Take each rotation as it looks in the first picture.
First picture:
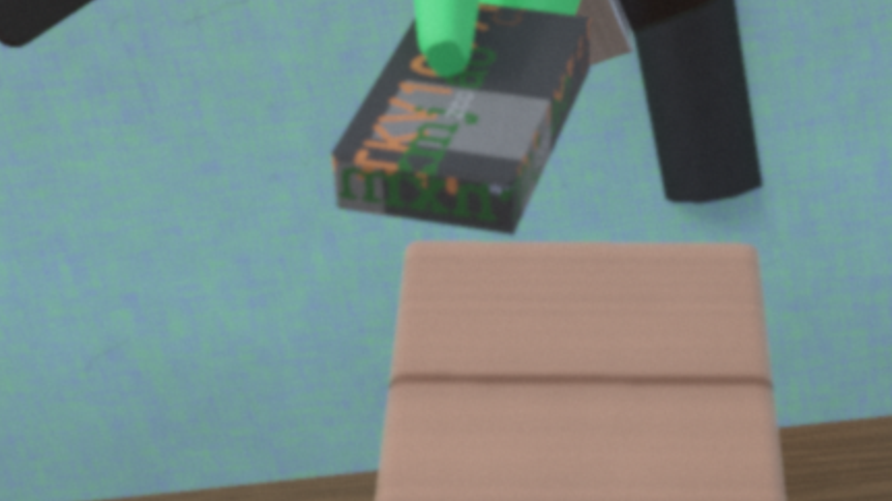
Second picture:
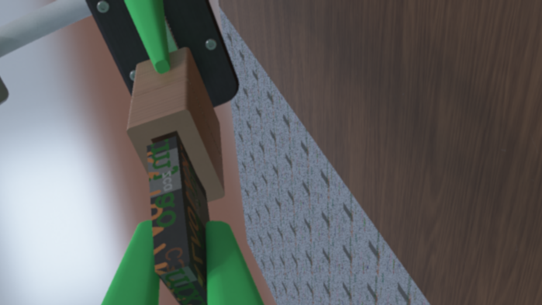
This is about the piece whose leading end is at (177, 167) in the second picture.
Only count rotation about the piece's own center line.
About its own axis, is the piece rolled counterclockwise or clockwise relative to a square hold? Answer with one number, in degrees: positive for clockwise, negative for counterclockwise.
21.5
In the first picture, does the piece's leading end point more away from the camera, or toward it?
Toward
